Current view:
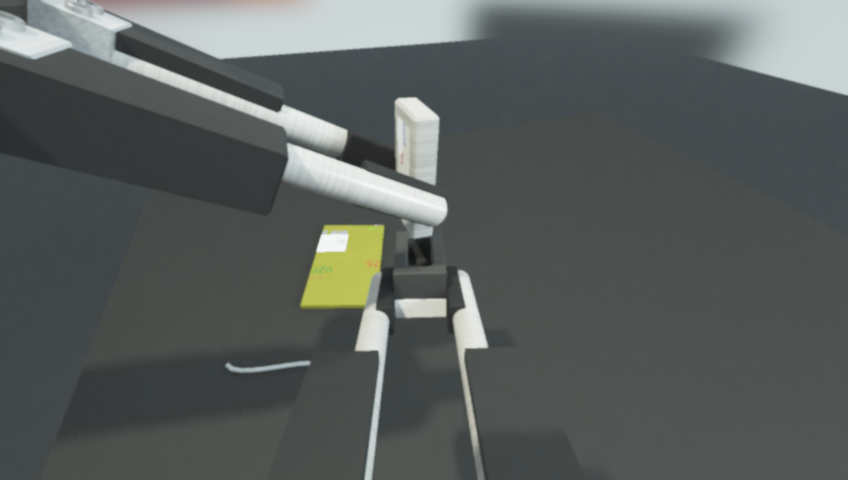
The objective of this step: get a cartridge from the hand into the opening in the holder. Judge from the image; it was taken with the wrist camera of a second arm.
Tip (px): (413, 223)
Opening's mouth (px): (419, 249)
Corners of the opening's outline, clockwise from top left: (407, 236), (430, 235), (432, 265), (406, 265)
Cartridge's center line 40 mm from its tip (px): (415, 129)
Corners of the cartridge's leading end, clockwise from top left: (398, 211), (413, 209), (429, 236), (413, 239)
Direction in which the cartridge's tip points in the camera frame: [-0.03, 0.80, 0.60]
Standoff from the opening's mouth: 13.8 mm
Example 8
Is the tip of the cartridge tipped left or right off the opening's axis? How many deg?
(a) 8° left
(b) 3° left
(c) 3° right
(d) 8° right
b
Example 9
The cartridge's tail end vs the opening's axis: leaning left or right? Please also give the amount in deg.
Right, 3°
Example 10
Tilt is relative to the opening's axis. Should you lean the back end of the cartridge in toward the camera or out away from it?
away
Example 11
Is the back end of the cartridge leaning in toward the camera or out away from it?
toward
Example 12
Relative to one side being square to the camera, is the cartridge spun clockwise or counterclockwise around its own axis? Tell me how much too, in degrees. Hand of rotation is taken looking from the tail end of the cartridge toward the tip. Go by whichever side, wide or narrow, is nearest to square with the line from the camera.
Counterclockwise, 18°
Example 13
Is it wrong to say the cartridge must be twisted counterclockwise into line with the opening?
Yes
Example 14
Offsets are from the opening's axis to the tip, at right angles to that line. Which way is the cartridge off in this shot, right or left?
It's off to the left.
